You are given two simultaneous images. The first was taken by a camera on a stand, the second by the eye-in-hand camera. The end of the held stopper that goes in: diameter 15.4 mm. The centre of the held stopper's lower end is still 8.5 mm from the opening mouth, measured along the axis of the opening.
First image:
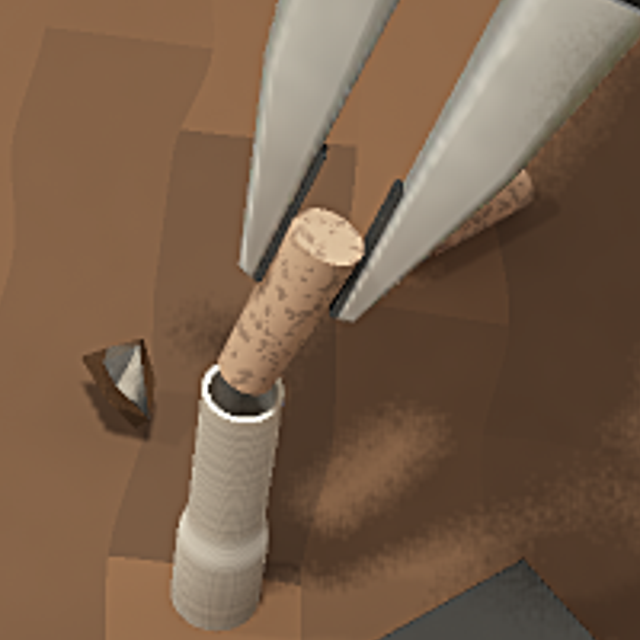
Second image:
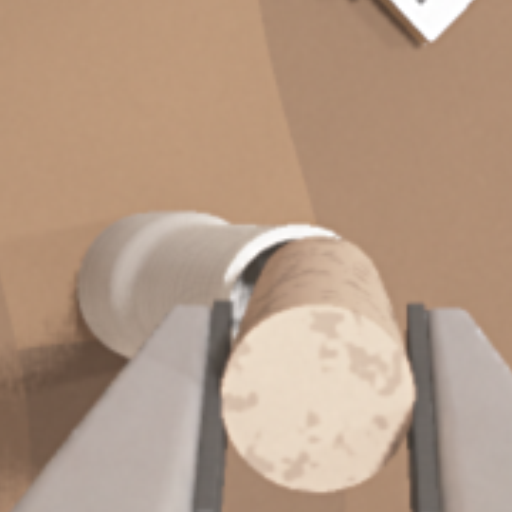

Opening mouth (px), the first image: (243, 390)
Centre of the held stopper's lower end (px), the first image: (245, 371)
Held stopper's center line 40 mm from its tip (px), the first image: (321, 247)
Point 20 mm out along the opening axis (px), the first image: (251, 332)
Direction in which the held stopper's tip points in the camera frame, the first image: [-0.38, 0.69, 0.62]
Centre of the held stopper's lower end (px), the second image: (319, 296)
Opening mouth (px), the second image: (299, 309)
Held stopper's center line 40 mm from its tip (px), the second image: (318, 389)
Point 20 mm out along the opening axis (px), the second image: (353, 317)
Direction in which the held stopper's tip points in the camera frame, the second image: [0.01, -0.21, 0.98]
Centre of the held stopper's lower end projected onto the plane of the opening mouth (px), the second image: (297, 293)
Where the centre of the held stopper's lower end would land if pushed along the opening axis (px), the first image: (242, 396)
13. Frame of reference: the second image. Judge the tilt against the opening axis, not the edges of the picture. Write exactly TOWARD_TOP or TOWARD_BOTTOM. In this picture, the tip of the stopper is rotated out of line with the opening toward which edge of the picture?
TOWARD_TOP
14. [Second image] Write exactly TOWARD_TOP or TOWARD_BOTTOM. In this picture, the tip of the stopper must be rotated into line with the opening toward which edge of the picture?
TOWARD_BOTTOM
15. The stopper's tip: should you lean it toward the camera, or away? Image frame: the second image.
toward
